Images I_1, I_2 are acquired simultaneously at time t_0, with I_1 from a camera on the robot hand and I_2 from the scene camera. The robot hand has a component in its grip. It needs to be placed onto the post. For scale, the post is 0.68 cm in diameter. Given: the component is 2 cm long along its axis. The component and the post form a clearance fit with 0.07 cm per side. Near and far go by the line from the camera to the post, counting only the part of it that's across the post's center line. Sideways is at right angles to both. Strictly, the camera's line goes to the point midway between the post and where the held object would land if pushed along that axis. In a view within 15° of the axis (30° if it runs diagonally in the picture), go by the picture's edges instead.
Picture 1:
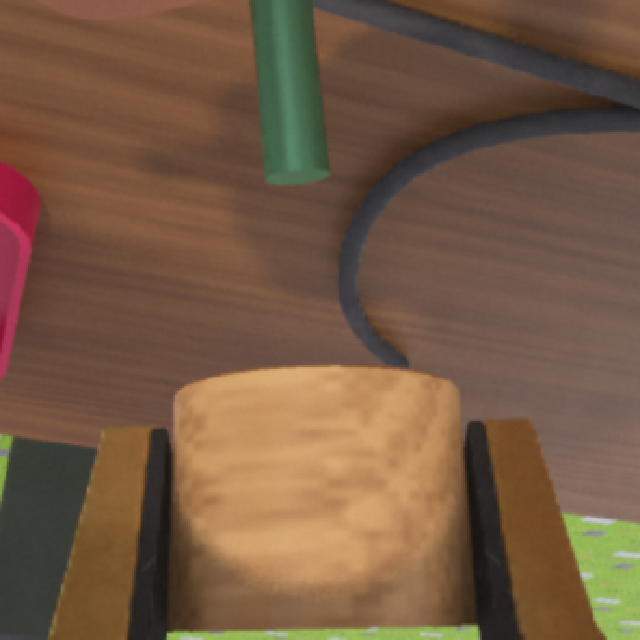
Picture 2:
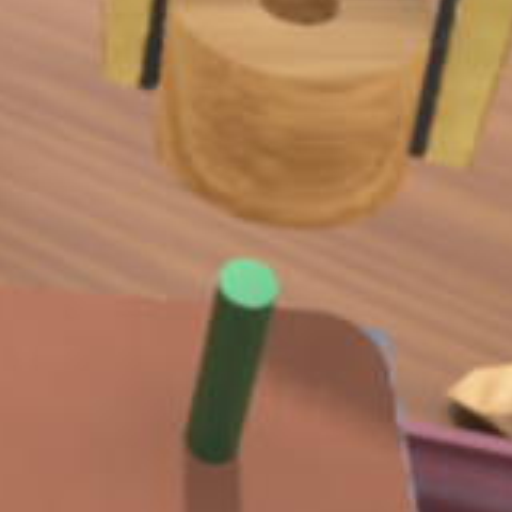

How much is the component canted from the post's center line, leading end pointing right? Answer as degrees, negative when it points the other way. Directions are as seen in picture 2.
+4

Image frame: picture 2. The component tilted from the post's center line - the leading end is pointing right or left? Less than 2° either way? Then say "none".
Right

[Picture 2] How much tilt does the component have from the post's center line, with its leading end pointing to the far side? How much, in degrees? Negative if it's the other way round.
-10

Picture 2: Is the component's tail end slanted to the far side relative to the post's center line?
Yes

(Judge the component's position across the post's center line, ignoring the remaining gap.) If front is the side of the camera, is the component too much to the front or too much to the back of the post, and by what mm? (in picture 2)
Too much to the back, 2.1 mm.

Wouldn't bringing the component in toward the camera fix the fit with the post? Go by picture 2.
Yes
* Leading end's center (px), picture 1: [316, 394]
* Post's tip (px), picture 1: [297, 176]
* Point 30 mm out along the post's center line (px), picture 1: [328, 486]
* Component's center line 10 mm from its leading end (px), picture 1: [319, 507]
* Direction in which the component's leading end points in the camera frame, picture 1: [-0.02, -0.89, 0.46]
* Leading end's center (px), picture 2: [278, 149]
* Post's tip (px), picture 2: [248, 282]
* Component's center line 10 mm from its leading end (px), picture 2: [288, 76]
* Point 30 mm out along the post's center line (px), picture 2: [288, 113]
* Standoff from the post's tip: 21.6 mm
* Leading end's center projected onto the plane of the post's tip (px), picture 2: [250, 268]
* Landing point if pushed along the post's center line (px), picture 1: [295, 172]

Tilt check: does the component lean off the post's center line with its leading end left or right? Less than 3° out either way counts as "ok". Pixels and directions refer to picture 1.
Right

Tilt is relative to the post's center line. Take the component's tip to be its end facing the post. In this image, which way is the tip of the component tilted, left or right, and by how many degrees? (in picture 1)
Right, 4 degrees

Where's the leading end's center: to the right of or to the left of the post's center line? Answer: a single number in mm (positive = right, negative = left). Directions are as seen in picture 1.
-0.2
